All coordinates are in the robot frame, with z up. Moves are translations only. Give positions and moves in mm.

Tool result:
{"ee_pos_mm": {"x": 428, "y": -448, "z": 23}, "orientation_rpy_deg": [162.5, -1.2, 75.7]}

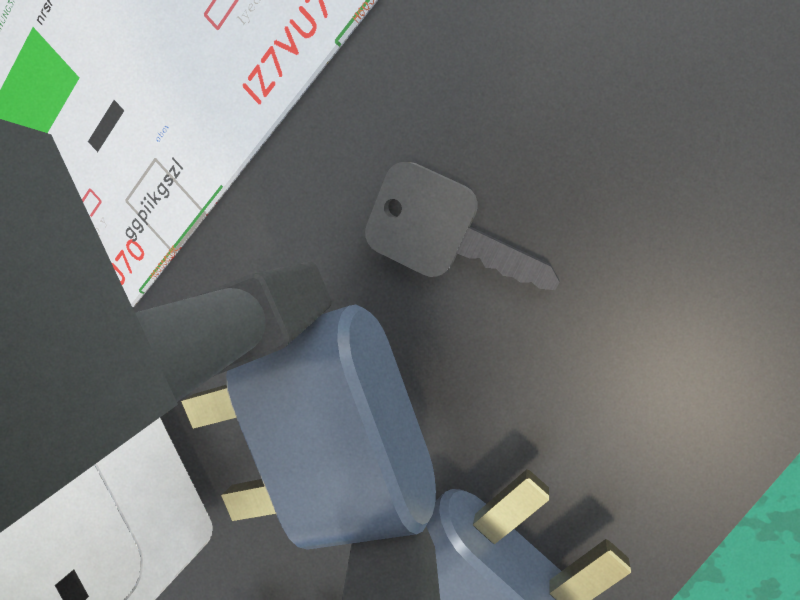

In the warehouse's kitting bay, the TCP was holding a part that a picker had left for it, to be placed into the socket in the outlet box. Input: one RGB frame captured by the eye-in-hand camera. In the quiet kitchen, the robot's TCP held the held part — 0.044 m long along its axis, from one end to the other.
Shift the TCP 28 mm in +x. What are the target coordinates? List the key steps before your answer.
Now at {"x": 428, "y": -448, "z": 23}
Move by {"x": 28, "y": 0, "z": 0}
x: 428 + 28 = 456
y: -448 + 0 = -448
z: 23 + 0 = 23
Answer: {"x": 456, "y": -448, "z": 23}
